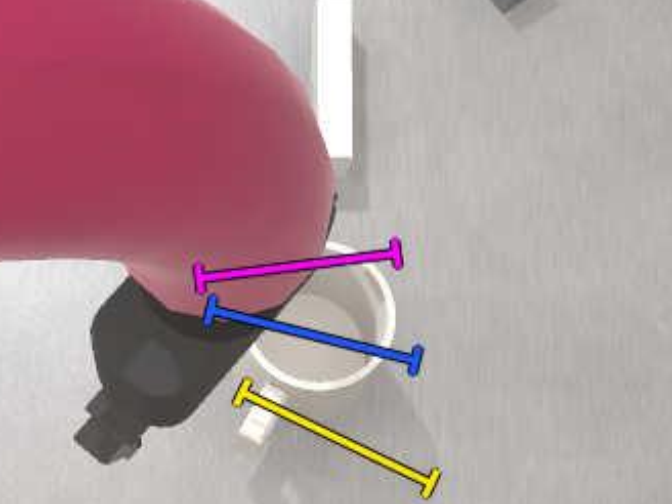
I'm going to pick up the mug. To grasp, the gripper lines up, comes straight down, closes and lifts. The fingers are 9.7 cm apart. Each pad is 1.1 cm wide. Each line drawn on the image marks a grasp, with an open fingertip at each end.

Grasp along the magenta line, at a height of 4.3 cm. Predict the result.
A finger catches its edge, and pushes it aside.
